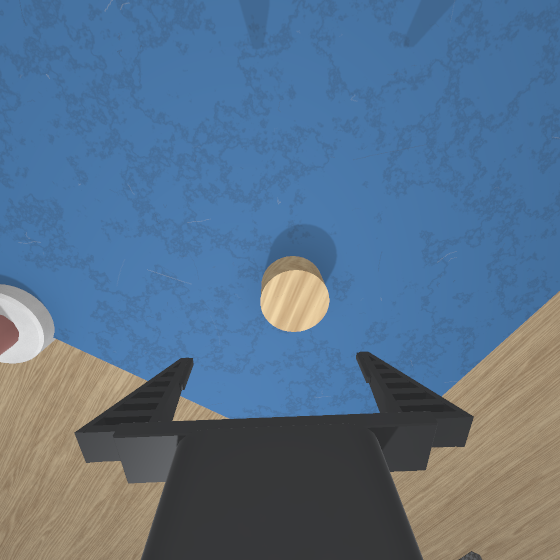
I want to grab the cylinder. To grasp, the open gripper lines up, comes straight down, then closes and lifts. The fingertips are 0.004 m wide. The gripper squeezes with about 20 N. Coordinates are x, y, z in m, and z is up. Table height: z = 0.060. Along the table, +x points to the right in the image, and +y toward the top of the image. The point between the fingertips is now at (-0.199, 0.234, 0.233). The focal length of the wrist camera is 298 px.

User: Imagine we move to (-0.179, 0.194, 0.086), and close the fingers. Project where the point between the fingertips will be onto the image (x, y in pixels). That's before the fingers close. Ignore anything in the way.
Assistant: (293, 299)

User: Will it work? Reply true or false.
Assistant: true

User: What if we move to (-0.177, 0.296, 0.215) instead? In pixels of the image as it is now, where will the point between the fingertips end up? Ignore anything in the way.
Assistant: (319, 229)

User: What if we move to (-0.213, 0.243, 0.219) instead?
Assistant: (249, 328)

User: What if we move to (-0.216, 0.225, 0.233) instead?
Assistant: (243, 372)

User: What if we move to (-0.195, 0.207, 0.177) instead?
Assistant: (280, 339)

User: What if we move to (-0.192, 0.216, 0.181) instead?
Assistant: (284, 331)

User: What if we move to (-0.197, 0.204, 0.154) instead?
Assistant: (276, 326)

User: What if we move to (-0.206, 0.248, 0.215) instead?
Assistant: (263, 315)
